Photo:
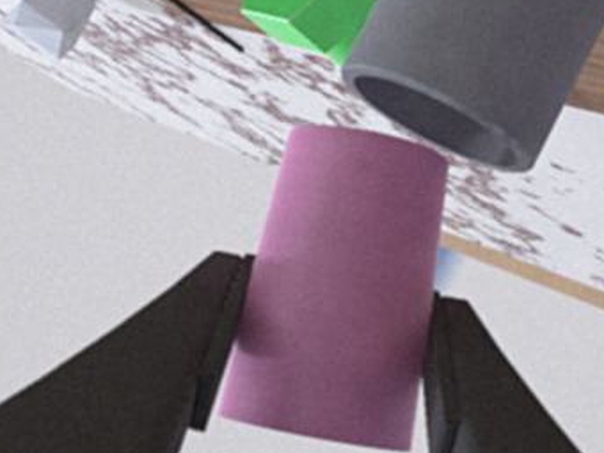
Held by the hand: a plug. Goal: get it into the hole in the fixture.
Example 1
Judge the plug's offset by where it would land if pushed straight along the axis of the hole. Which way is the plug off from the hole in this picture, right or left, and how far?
Left, 5.9 mm

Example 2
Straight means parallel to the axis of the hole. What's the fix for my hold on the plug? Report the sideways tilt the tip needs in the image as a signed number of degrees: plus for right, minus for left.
16.3°

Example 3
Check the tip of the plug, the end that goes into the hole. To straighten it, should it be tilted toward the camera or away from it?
Toward the camera
